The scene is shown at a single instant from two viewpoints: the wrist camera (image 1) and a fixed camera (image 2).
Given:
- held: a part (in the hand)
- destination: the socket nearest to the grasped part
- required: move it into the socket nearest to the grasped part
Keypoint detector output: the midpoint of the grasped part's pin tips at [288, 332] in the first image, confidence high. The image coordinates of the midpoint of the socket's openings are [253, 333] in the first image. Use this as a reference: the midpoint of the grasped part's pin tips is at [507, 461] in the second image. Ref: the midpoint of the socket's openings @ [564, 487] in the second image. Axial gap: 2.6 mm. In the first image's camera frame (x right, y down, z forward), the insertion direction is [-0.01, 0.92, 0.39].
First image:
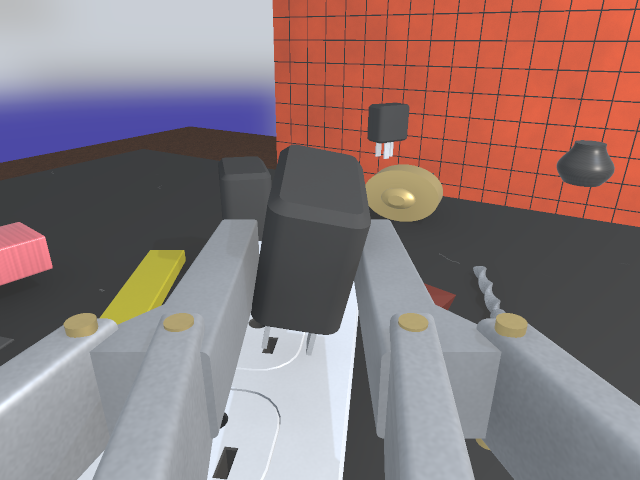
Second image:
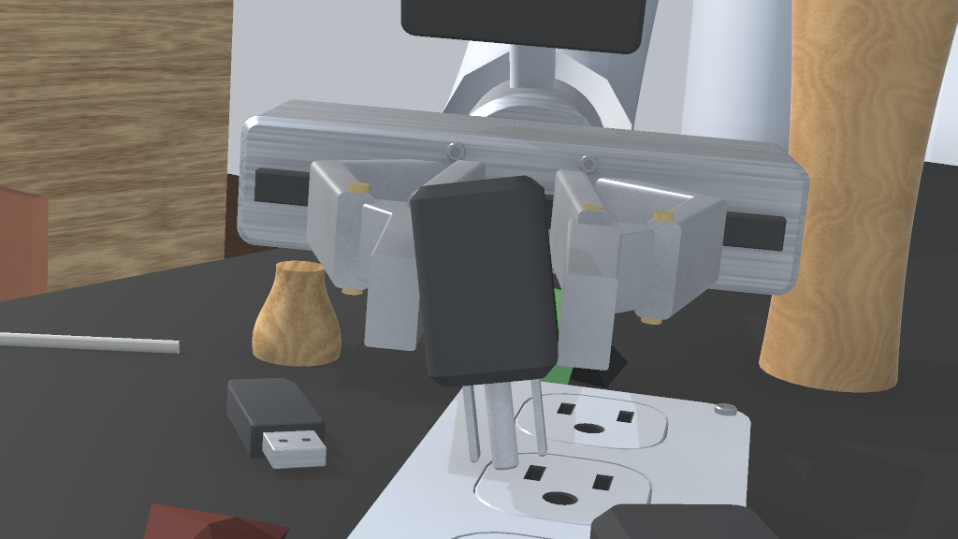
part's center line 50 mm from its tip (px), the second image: [480, 190]
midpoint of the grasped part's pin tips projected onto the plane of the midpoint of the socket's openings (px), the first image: [288, 339]

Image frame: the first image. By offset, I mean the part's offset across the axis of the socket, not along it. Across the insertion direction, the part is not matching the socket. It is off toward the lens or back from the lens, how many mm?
Toward the lens, 4 mm.

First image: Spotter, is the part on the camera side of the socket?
Yes

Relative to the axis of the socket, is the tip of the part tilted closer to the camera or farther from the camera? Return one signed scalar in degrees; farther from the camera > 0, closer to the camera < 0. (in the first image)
10
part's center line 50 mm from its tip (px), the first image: [321, 181]

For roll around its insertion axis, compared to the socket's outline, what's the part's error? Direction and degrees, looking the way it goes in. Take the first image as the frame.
Counterclockwise 7°

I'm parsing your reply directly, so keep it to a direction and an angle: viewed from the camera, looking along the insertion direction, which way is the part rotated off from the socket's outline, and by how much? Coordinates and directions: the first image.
counterclockwise 7°
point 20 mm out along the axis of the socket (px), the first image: [250, 275]

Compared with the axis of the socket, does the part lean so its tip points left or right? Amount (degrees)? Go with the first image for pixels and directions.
left, 10°

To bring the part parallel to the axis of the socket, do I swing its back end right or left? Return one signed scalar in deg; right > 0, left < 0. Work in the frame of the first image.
-10
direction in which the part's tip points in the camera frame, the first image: [-0.19, 0.83, 0.52]
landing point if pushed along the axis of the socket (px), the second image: [506, 475]

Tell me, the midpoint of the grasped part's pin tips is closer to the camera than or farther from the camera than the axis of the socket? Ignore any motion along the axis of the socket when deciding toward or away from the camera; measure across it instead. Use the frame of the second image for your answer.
farther

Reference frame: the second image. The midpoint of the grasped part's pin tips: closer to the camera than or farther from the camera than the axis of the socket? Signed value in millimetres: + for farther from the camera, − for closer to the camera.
3
